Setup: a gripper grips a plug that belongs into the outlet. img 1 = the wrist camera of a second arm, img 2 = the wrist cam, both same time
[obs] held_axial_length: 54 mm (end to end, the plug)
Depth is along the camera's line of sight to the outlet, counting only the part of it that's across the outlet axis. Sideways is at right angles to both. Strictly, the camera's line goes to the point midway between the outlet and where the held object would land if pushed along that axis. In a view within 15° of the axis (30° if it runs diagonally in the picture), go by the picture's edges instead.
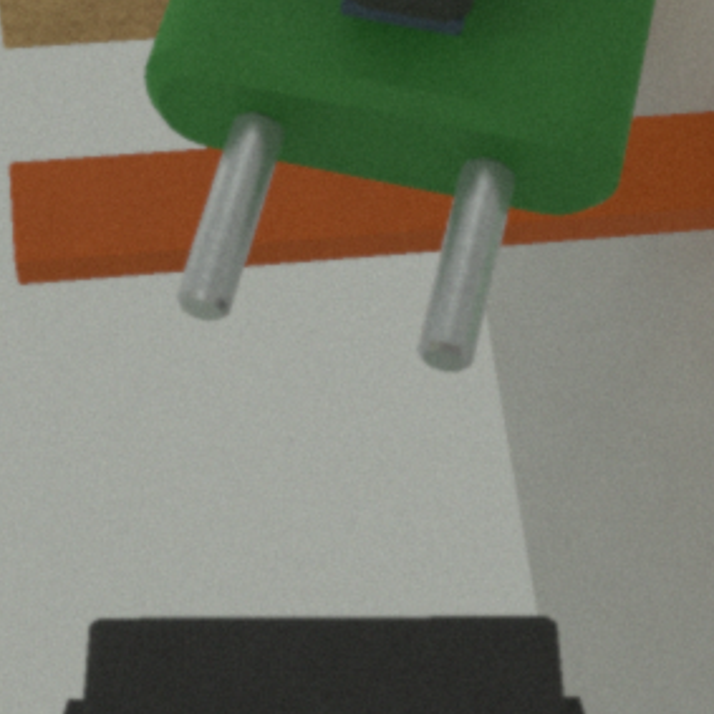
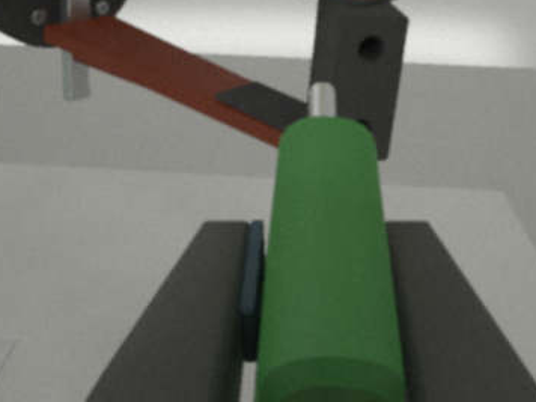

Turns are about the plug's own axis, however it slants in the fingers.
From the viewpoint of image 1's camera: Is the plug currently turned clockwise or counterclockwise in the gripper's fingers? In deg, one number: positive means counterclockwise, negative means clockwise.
7
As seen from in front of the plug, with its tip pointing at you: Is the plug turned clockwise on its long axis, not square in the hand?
no
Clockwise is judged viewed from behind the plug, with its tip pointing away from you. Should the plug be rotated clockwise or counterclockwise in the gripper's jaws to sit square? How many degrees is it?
counterclockwise, 7°
